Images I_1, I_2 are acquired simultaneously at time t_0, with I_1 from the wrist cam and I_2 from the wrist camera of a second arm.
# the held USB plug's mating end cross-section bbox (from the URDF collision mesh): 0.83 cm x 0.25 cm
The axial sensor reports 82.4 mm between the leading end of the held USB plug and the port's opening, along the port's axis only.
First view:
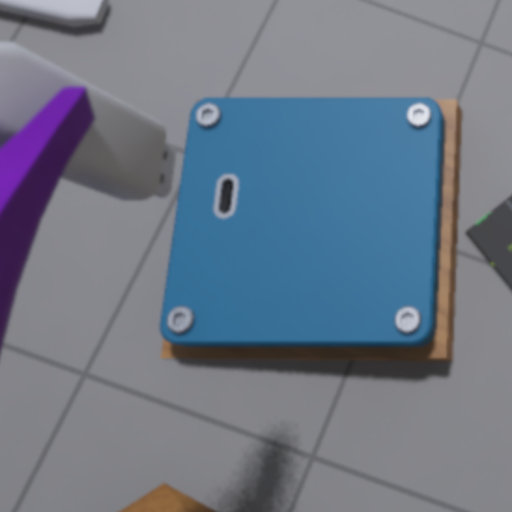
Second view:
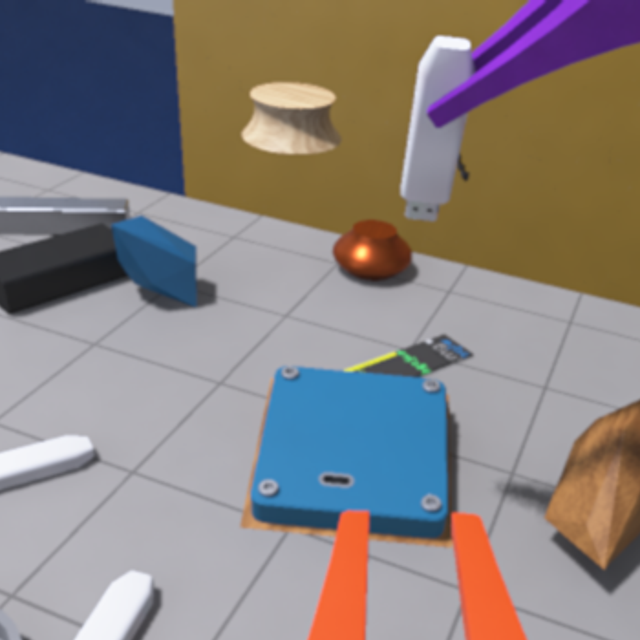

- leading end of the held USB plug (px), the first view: (167, 172)
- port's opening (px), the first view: (226, 195)
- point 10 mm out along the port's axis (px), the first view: (211, 185)
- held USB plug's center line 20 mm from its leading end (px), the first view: (89, 137)
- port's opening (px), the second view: (336, 480)
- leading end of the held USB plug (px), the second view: (420, 217)
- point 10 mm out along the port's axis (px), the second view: (338, 459)
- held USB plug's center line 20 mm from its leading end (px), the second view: (433, 148)
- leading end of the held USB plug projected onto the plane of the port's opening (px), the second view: (389, 436)
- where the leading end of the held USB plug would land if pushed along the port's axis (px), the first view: (306, 261)
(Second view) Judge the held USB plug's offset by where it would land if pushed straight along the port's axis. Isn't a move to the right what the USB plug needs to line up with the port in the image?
No
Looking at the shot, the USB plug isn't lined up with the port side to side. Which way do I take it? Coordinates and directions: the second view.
Left
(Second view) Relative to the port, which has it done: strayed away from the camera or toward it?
away
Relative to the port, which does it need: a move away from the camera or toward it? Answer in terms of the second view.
toward
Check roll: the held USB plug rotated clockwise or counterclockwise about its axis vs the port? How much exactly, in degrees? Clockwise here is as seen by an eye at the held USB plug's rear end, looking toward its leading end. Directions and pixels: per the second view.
0 degrees
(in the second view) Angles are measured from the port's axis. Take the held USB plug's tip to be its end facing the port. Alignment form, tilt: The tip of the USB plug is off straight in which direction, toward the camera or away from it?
The tip is off straight by 7° away from the camera.
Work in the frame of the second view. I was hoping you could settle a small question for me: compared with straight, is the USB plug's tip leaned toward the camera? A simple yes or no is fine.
No
